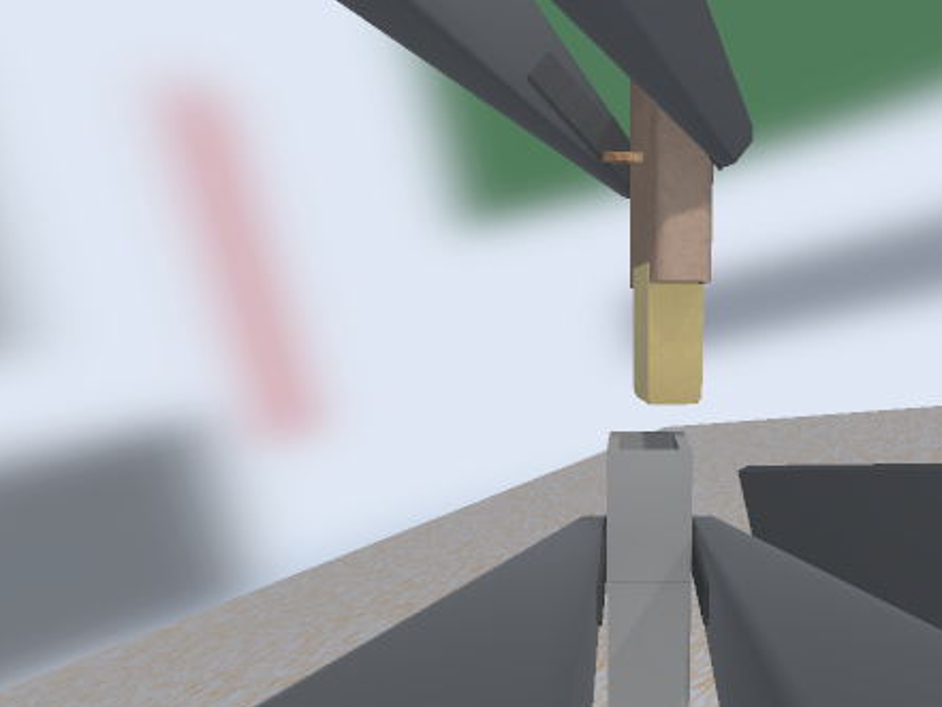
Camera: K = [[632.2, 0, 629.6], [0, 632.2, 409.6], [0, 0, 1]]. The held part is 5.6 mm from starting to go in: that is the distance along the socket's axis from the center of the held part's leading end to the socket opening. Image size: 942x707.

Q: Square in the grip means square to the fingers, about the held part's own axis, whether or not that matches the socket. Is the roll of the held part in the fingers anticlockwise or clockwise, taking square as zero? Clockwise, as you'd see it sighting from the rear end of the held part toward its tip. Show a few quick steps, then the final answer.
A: Across its tip, its midline runs from (643, 400) to (688, 399)
Square in the fingers, that would run from (645, 401) to (686, 398)
So it's rolled about 16° clockwise
Final answer: clockwise

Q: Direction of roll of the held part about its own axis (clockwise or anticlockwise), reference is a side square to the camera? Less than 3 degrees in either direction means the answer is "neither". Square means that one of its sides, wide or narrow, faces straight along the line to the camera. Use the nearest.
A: anticlockwise

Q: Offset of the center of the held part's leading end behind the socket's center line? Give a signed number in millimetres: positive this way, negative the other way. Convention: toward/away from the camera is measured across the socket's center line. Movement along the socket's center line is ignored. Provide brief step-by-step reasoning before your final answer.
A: Tip at (665, 400), socket at (648, 441)
Gap along the axis ≈ 5.6 mm
Pushed straight in, it lands at (665, 433)
Its miss has a component of 7.3 px away from the viewer
Scale that way ≈ 1.18 px/mm
Offset = 7.3 / 1.18 = 6.2 mm
Final answer: 6.2

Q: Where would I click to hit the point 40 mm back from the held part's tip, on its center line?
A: (668, 142)

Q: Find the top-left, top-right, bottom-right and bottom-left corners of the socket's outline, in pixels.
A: (620, 433), (673, 433), (679, 449), (619, 449)

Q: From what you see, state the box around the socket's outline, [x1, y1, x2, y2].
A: [619, 433, 679, 449]

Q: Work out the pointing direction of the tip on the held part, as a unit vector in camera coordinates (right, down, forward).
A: [0.00, 0.99, 0.15]

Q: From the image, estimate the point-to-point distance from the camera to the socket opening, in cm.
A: 9.8 cm

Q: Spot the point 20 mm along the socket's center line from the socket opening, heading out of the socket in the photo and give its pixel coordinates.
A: (648, 310)

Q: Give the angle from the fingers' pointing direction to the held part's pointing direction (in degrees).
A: 49 degrees
